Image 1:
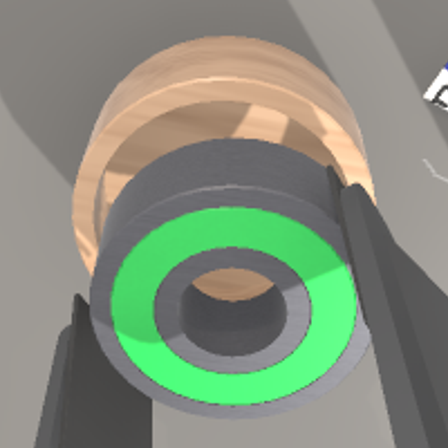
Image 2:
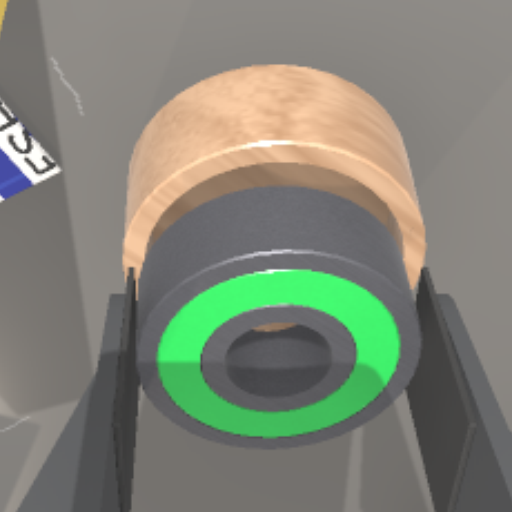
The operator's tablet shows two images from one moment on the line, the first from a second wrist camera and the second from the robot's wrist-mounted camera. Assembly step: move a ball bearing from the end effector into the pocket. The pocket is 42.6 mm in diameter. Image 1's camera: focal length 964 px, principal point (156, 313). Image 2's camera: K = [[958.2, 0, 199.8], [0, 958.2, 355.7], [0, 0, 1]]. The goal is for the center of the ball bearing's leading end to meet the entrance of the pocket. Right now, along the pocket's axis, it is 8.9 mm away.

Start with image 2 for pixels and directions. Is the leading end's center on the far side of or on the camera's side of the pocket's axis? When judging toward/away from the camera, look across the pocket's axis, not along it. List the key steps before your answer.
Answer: Image 2: leading end at (270, 295), pocket at (273, 266)
Image 1: leading end at (233, 259), pocket at (221, 224)
Let g be the gap along the axis, d the offset away from image 2's camera, and s the offset to the right in image 2
s ≈ -0.8 mm
In image 2 it looks 4.4 mm out along the axis: 0.69 g + 0.72 d = 4.4
In image 1 it looks 5.3 mm out along the axis: 0.47 g - 0.68 d + 0.56 s = 5.3
Solving: g = 8.8 mm, d = -2.4 mm
So: camera's side
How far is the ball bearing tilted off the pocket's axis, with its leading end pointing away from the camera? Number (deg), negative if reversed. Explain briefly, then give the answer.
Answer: Leading end at (270, 295)
10 mm back along its center line: (275, 340)
If it were straight, that would be at (274, 342)
The difference has a component of 2.1 px towards the camera
At about 4.44 px/mm, that's 2.1 / 4.44 = 0.5 mm
Its tail end leans asin(0.5 / 10) = 3° that way, so its leading end points away from the camera
So: 3
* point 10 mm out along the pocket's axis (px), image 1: (220, 255)
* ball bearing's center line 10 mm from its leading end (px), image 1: (232, 296)
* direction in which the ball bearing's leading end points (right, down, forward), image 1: [0.07, -0.59, 0.80]
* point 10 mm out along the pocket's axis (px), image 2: (277, 310)
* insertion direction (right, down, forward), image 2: [-0.01, -0.75, 0.66]
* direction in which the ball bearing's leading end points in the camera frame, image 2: [-0.02, -0.72, 0.69]
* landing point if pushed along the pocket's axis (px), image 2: (268, 256)
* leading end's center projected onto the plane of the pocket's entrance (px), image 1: (234, 232)
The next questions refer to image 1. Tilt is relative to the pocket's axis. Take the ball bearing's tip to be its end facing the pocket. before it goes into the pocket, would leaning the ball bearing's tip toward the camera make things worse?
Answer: yes
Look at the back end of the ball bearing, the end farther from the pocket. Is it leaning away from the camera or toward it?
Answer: Away
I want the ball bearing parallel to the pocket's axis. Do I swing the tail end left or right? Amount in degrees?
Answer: left, 1°
